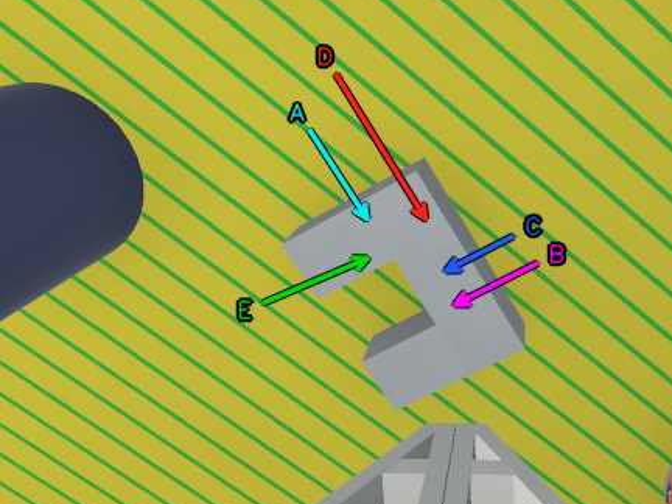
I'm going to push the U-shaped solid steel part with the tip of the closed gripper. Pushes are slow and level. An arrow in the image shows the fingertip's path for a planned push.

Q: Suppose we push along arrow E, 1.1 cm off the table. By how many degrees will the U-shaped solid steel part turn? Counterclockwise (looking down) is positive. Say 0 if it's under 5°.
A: -22
